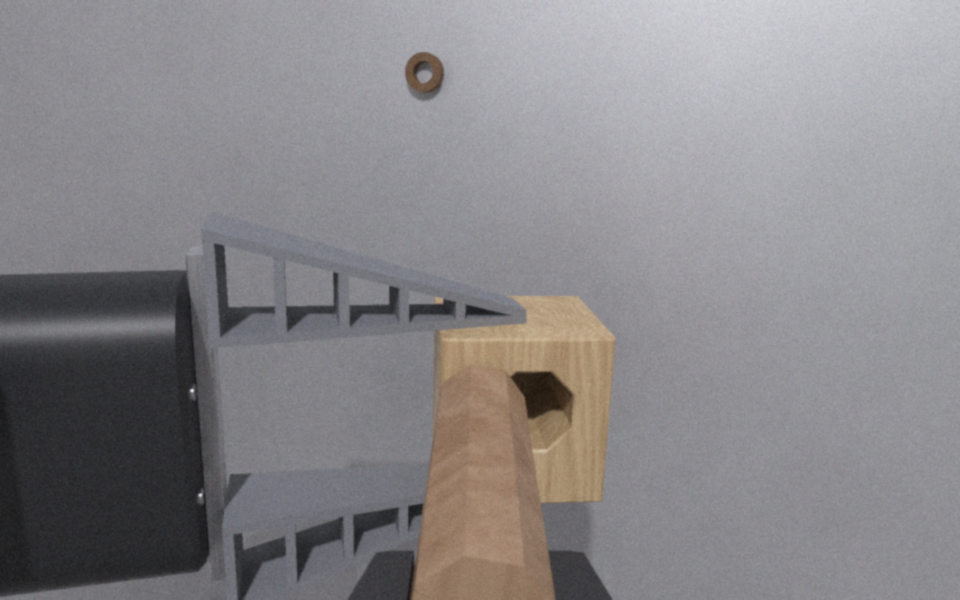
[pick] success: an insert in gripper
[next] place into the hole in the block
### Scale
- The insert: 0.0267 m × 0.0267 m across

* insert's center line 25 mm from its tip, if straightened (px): (488, 440)
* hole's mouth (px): (531, 412)
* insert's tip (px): (480, 405)

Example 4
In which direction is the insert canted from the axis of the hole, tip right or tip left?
right

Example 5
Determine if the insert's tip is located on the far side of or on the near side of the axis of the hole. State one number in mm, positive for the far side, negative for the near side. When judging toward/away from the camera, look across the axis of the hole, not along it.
-8.8
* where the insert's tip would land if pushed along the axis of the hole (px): (479, 403)
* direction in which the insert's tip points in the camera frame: [0.00, -0.26, 0.96]
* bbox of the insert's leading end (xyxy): [437, 365, 523, 444]
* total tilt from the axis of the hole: 5.6°
